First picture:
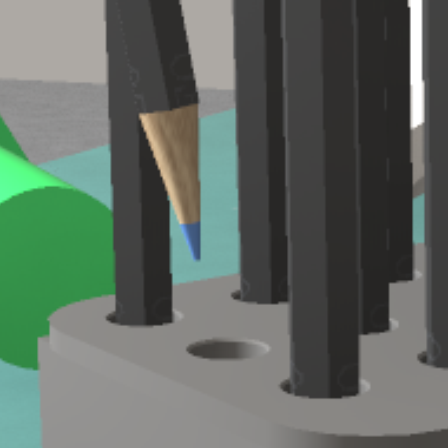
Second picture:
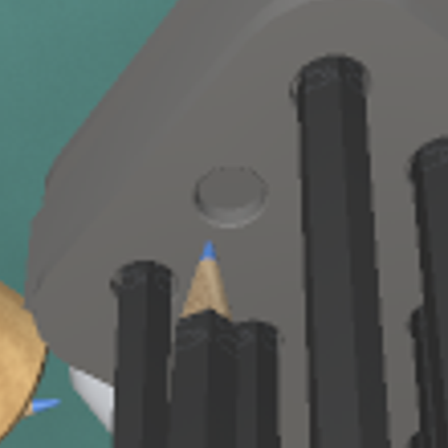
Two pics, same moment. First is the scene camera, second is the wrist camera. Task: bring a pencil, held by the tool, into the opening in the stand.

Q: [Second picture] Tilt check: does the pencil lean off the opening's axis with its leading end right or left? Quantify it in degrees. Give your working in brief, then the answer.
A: Leading end at (209, 244)
30 mm back along its center line: (203, 389)
If it were straight, that would be at (207, 418)
The difference has a component of 4.3 px left
At about 8.16 px/mm, that's 4.3 / 8.16 = 0.5 mm
Its rear end leans asin(0.5 / 30) = 1° that way, so its leading end points right
Answer: Right, 1°

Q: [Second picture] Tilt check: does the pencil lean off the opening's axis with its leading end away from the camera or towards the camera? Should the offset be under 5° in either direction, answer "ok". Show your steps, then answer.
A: If it were straight, the pencil would be seen about 43° from end-on
It's seen about 34° from end-on
Its rear end leans 43 - 34 = 9° towards the camera, so its leading end points away from the camera
Answer: Away

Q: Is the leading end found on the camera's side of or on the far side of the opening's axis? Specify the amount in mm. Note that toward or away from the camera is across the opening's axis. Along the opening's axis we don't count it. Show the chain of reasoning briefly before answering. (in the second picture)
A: The second picture: leading end at (209, 244), opening at (230, 197)
The first picture: leading end at (197, 260), opening at (228, 348)
Let g be the gap along the axis, d the offset away from the second picture's camera, and s the offset to the right in the second picture
s ≈ -2.9 mm
In the second picture it looks 5.8 mm out along the axis: 0.66 g + 0.76 d + 0.01 s = 5.8
In the first picture it looks 11.2 mm out along the axis: 0.96 g - 0.08 d + 0.25 s = 11.2
Solving: g = 12.2 mm, d = -2.9 mm
Answer: Camera's side, 2.9 mm

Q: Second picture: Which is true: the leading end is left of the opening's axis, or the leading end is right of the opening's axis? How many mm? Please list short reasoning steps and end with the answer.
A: Leading end at (209, 244), opening at (230, 197)
Gap along the axis ≈ 12.1 mm
Pushed straight in, it lands at (209, 182)
Its miss has a component of 20.6 px left
Scale that way ≈ 7.21 px/mm
Offset = 20.6 / 7.21 = 2.9 mm
Answer: Left, 2.9 mm
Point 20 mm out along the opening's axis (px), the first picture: (223, 194)
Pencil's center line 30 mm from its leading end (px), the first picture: (153, 27)
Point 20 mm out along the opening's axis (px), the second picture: (230, 303)
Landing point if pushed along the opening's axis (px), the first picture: (200, 352)
